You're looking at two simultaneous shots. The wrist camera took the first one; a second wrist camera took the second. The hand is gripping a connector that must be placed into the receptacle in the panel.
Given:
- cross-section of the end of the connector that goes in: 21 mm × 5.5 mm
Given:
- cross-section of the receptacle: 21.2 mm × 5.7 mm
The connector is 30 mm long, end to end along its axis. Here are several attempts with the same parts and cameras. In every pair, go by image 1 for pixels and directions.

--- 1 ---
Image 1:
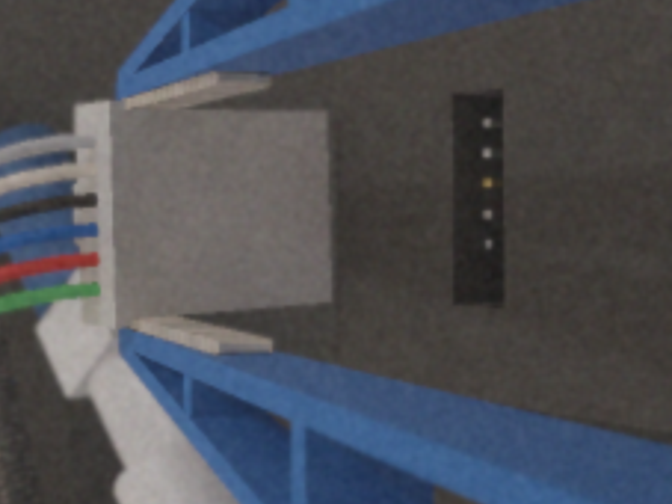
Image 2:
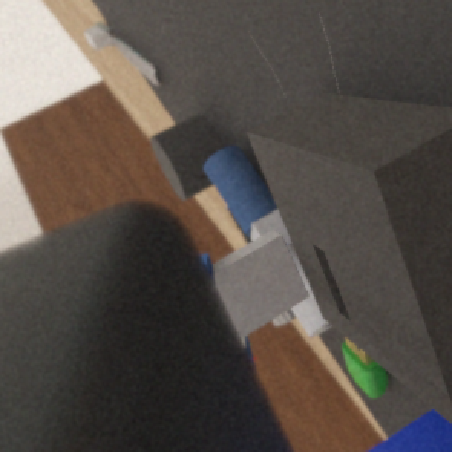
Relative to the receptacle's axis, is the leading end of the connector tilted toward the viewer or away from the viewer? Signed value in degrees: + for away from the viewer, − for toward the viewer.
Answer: -1

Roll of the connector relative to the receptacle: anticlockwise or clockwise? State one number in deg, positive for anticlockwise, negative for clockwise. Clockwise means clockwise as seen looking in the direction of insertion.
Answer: 0

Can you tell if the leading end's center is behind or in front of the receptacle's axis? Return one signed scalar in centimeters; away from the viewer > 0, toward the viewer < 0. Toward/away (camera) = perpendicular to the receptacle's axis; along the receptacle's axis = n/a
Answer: +2.01

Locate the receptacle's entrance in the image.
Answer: (477, 198)

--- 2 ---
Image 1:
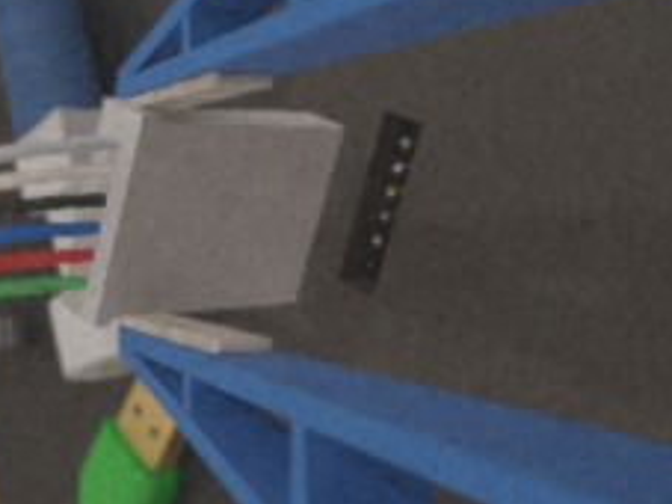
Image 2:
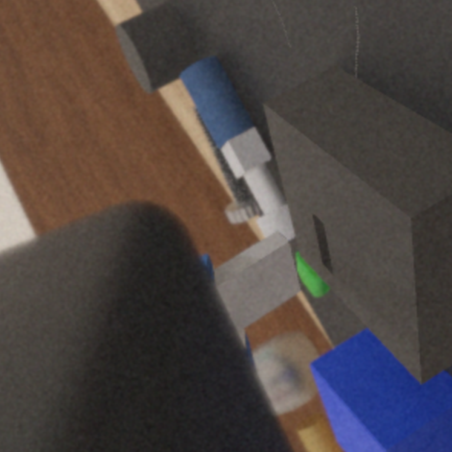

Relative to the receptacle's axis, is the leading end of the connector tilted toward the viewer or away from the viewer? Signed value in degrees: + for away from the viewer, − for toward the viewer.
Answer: +3

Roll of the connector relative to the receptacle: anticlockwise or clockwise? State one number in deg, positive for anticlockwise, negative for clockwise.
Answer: -1

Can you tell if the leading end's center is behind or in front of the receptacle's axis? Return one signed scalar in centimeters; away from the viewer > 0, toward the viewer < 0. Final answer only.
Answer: +0.20

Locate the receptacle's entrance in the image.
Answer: (378, 204)

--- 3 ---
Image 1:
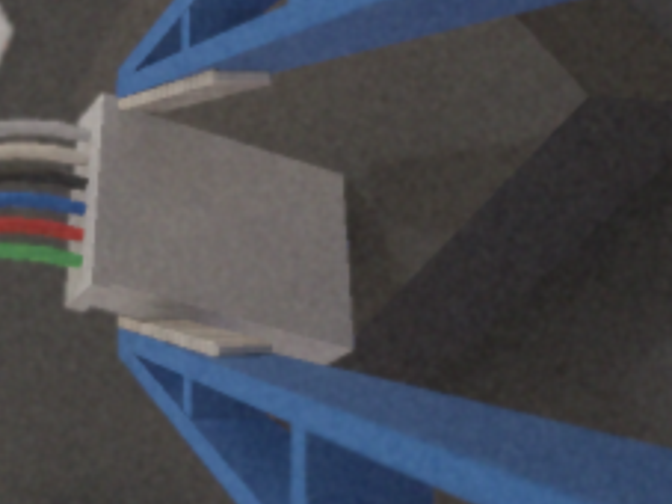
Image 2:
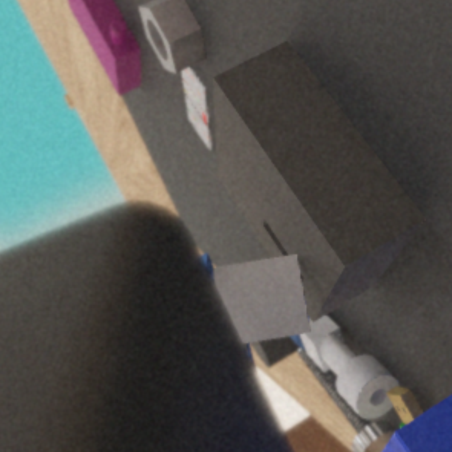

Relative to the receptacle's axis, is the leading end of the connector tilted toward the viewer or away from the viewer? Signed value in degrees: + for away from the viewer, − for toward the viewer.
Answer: -14

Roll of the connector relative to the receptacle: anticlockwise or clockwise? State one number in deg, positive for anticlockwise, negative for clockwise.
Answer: -17

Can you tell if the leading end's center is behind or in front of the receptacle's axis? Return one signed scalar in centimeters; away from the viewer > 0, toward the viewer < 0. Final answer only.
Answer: -1.57

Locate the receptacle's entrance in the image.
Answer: (257, 216)

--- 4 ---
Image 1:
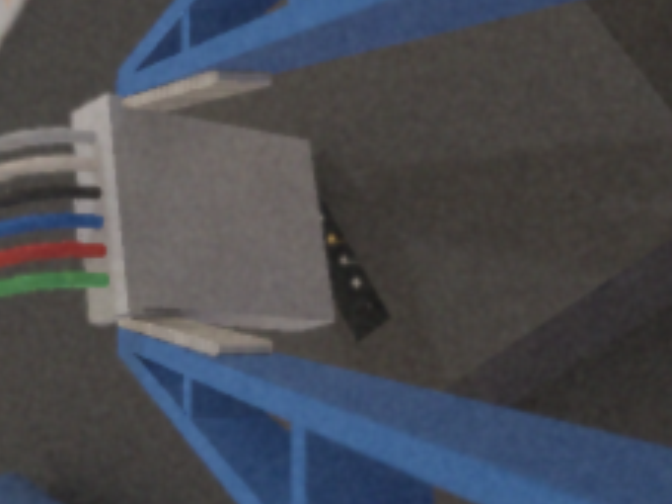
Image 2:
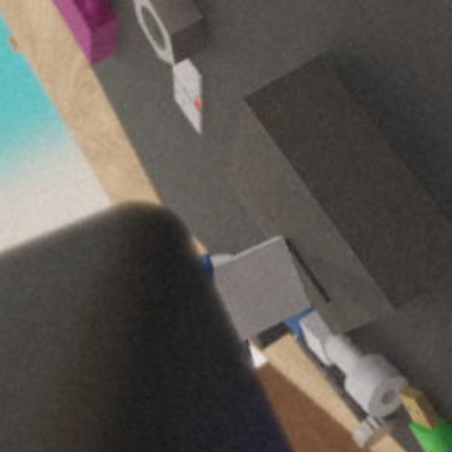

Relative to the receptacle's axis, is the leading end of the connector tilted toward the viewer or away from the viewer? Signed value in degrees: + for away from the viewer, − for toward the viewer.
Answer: +1

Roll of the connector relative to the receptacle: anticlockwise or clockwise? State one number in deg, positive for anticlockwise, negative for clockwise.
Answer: -19

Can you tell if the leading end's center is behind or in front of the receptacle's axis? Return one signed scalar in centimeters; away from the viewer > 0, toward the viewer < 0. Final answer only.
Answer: +0.01

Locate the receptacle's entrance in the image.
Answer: (328, 250)

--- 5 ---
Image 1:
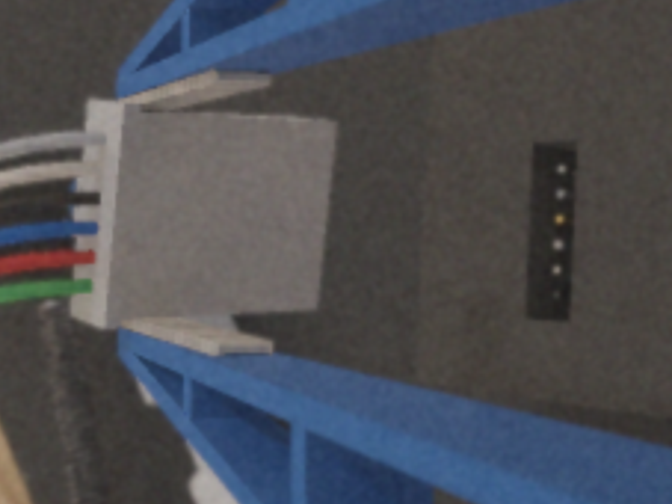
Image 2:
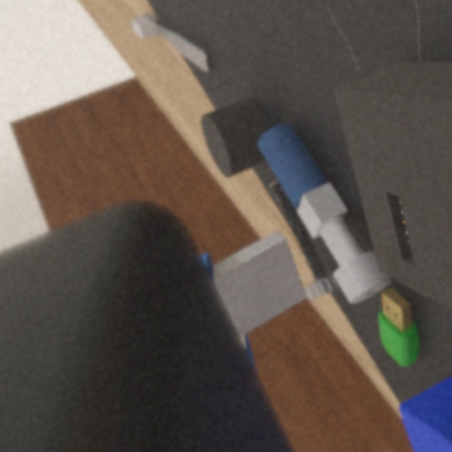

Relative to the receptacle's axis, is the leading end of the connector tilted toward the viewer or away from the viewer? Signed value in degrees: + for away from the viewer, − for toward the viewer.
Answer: +1

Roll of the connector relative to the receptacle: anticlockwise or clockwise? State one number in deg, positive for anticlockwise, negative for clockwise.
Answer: -9

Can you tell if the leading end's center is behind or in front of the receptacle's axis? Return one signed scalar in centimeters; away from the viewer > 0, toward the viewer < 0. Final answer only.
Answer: +0.92

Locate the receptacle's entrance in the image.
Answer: (550, 230)

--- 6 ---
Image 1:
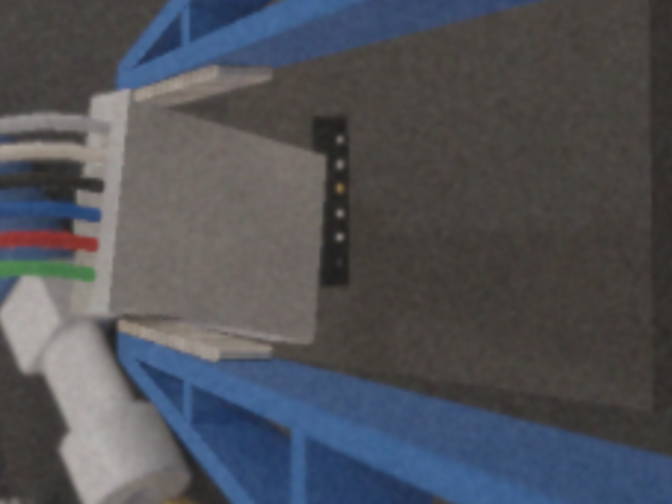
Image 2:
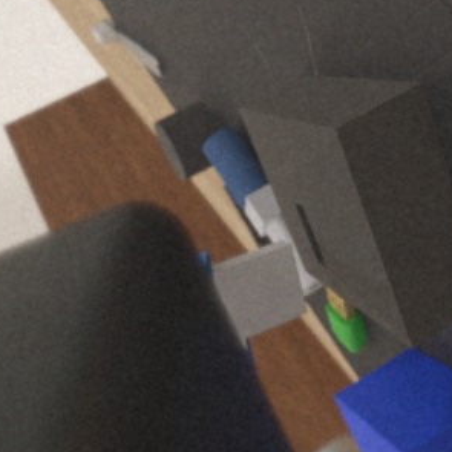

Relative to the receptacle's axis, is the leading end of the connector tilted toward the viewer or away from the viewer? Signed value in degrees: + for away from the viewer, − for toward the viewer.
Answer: +2

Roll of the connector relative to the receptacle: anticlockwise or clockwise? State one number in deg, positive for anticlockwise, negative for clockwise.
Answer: +4

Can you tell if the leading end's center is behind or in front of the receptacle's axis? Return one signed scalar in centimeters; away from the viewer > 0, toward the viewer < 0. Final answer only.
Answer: -0.58

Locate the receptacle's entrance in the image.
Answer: (330, 200)
